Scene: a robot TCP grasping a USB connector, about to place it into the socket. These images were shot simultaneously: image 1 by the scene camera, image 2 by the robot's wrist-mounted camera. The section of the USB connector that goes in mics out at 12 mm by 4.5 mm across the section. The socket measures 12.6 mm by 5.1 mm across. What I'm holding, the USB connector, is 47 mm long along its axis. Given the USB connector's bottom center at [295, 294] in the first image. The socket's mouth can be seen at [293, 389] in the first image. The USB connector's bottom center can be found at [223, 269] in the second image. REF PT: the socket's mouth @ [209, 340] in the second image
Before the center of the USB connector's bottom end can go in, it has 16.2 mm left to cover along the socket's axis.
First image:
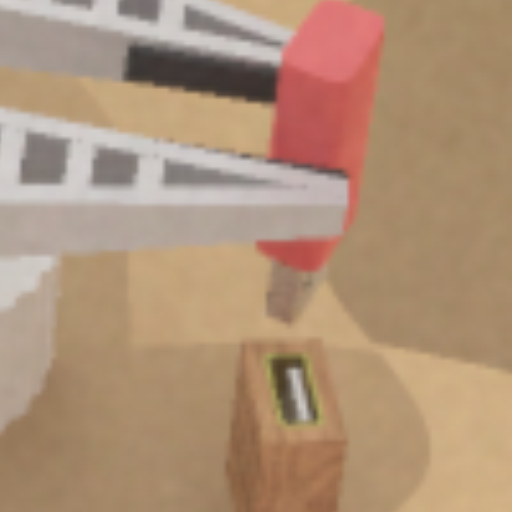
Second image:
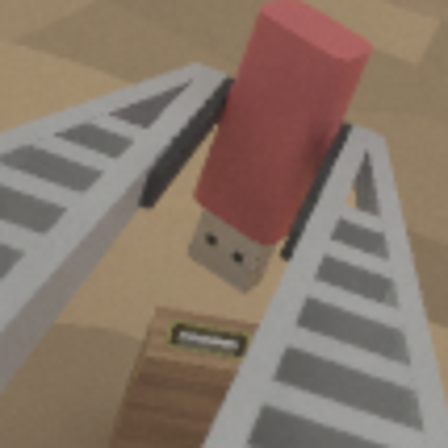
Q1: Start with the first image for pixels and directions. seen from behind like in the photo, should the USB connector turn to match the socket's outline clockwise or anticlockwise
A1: anticlockwise
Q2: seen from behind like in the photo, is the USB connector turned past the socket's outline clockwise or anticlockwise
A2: clockwise
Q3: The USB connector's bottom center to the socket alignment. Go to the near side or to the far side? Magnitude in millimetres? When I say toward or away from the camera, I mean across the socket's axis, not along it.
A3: 2.1 mm to the near side
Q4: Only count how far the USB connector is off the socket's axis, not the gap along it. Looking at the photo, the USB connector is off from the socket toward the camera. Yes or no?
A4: No
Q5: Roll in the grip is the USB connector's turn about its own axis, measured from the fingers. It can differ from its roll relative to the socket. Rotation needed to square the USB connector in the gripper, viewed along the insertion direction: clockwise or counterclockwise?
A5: Counterclockwise
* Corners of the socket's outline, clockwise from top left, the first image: [267, 357], [303, 356], [319, 423], [283, 424]
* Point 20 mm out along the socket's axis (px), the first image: [307, 287]
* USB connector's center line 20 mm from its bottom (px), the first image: [311, 188]
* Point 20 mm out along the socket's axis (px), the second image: [245, 252]
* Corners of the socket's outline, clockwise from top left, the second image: [173, 322], [248, 336], [246, 358], [169, 344]
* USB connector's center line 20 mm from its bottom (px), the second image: [261, 172]
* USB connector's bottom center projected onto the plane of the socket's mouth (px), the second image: [194, 341]
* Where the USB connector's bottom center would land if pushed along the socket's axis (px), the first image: [284, 377]
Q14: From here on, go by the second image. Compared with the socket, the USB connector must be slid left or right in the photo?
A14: Right
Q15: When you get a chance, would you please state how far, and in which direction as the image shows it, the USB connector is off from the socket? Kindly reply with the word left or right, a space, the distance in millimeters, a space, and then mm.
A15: left 2.2 mm
